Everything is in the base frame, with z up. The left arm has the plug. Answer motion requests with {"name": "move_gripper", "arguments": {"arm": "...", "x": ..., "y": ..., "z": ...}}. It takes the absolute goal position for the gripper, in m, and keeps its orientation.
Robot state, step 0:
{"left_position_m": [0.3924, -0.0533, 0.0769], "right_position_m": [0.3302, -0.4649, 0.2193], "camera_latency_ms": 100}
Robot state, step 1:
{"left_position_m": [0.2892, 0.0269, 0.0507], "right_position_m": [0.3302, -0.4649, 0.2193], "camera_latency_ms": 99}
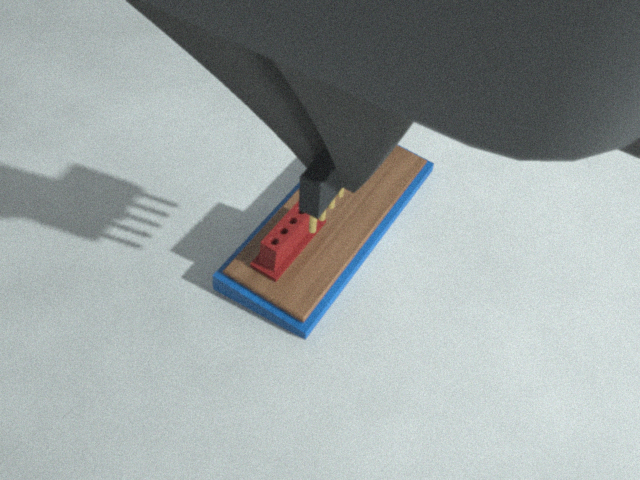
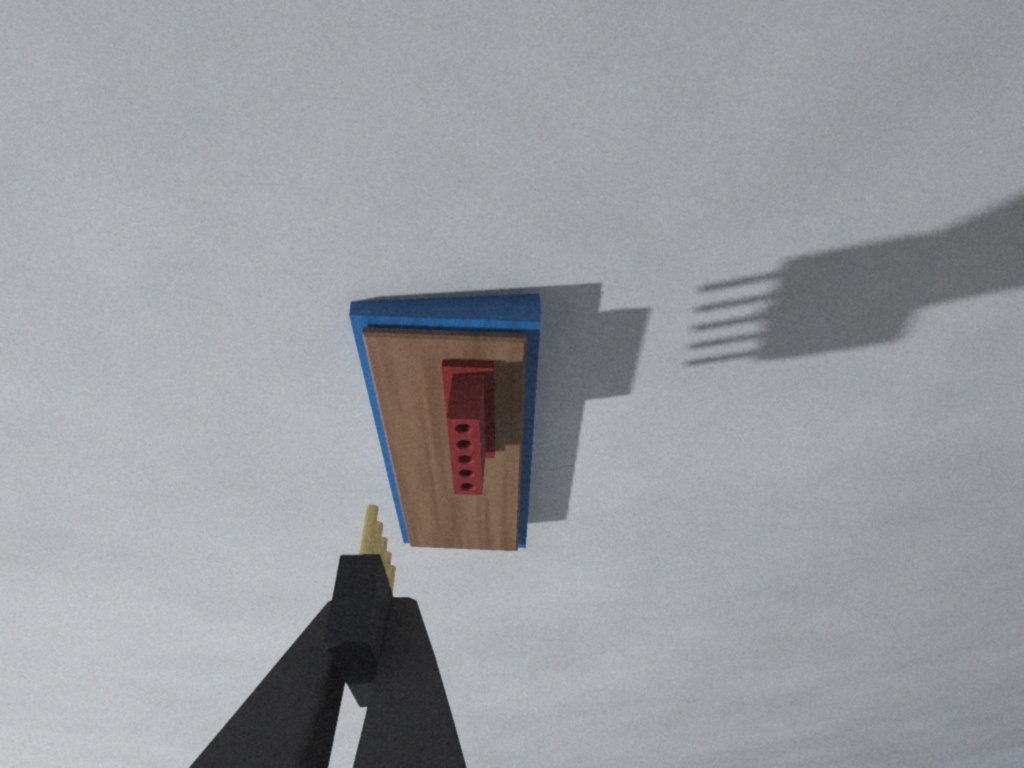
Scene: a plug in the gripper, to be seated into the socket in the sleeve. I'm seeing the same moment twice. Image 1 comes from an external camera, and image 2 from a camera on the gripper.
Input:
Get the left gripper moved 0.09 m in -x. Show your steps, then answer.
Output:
Now at [0.2892, 0.0269, 0.0507]
Move by [-0.0900, 0.0000, 0.0000]
x: 0.2892 - 0.0900 = 0.1992
y: 0.0269 + 0.0000 = 0.0269
z: 0.0507 + 0.0000 = 0.0507
Answer: {"name": "move_gripper", "arguments": {"arm": "left", "x": 0.1992, "y": 0.0269, "z": 0.0507}}
